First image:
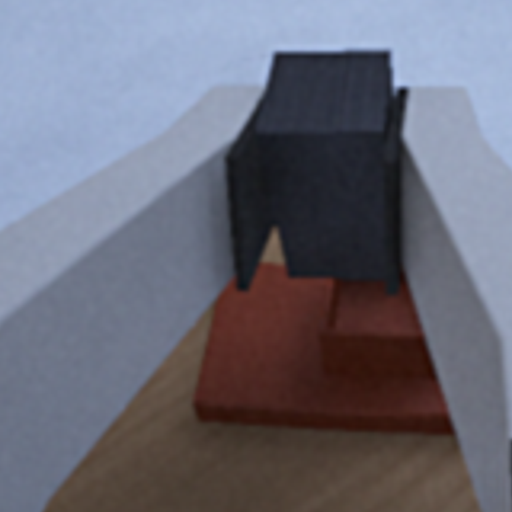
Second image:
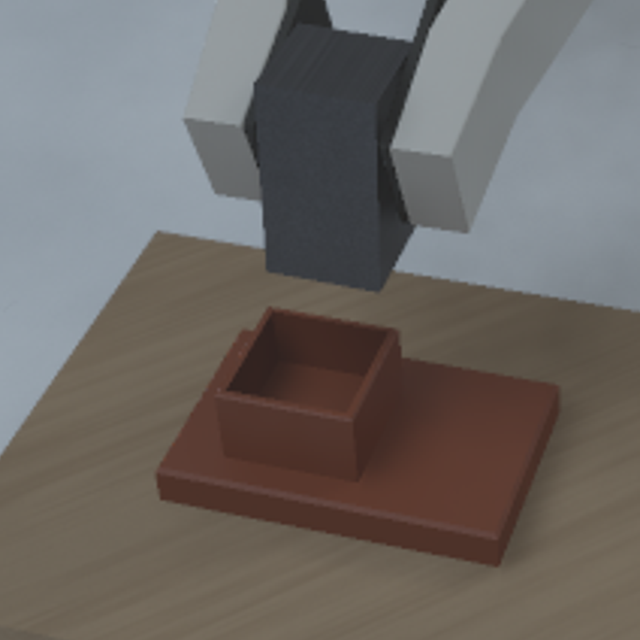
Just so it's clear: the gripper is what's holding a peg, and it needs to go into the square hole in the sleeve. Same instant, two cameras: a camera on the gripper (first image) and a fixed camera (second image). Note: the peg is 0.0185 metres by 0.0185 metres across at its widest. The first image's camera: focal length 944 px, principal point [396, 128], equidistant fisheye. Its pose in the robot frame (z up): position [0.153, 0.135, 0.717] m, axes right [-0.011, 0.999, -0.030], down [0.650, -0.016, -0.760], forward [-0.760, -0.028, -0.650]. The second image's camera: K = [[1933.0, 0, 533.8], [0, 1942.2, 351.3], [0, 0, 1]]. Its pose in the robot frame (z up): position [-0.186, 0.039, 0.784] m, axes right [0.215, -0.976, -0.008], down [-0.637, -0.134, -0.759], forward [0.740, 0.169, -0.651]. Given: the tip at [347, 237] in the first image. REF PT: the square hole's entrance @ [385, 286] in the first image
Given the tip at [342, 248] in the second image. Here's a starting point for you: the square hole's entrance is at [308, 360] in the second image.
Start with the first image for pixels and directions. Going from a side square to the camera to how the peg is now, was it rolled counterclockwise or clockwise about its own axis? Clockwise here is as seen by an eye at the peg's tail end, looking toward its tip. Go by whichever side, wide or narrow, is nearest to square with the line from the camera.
clockwise
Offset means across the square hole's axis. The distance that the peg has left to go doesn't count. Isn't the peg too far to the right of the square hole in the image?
No
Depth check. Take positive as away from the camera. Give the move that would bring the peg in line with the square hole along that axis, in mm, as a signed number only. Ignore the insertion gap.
+5
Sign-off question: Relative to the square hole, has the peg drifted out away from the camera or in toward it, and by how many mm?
In toward the camera, 5 mm
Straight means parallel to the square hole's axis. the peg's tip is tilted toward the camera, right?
no
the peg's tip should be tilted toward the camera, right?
yes
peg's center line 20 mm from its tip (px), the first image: [335, 154]
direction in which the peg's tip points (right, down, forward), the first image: [0.06, 0.73, 0.68]
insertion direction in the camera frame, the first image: [0.03, 0.76, 0.65]
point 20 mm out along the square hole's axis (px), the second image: [297, 263]
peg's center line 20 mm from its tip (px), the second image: [338, 140]
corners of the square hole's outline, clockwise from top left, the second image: [272, 311], [388, 331], [346, 413], [225, 390]
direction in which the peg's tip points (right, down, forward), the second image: [-0.03, 0.78, 0.63]
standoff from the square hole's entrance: 2.0 cm
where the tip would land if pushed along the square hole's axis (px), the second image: [351, 344]
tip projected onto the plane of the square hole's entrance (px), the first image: [354, 308]
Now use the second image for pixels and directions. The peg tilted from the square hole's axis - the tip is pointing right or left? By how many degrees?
2 deg left
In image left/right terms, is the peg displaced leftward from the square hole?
No
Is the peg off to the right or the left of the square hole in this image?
The right
